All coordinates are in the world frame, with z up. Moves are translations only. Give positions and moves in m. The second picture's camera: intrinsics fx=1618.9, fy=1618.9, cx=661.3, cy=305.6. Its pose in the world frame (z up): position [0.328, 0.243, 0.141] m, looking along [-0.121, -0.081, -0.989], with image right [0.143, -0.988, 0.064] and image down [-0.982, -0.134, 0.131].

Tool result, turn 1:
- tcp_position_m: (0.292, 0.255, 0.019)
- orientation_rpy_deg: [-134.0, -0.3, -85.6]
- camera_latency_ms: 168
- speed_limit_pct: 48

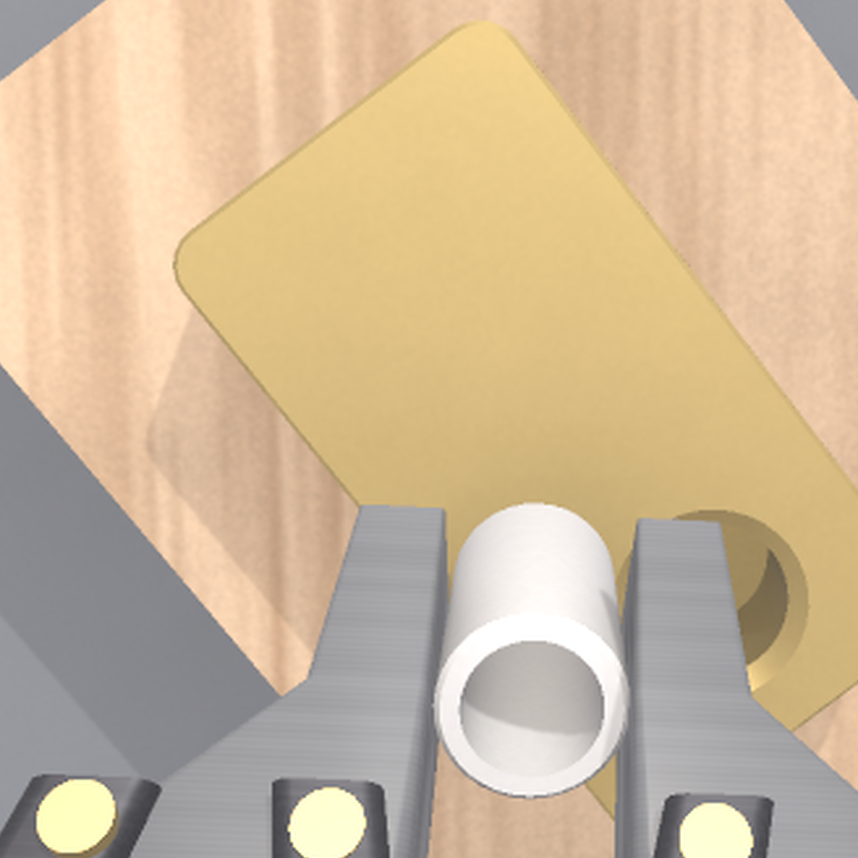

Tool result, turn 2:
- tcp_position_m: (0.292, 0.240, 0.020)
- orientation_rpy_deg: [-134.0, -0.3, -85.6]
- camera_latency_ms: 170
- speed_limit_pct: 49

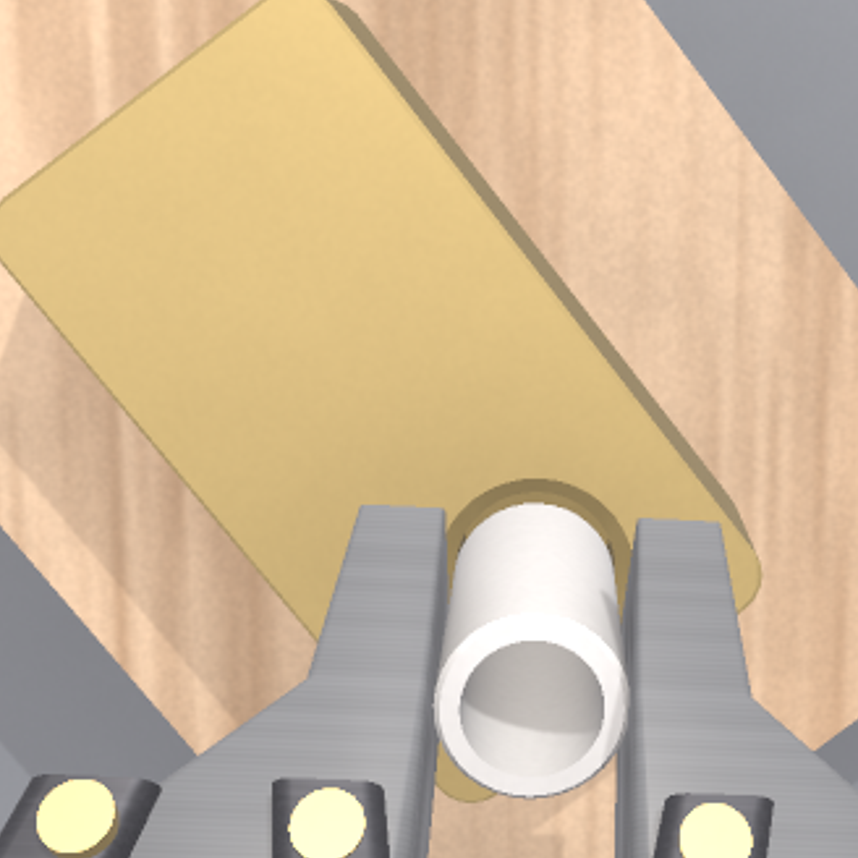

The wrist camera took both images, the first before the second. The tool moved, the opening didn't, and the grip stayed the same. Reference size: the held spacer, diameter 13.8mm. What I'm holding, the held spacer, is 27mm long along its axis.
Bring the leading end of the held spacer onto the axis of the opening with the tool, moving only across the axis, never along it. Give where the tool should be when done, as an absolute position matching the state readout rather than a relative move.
(0.292, 0.240, 0.020)
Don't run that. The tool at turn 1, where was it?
(0.292, 0.255, 0.019)
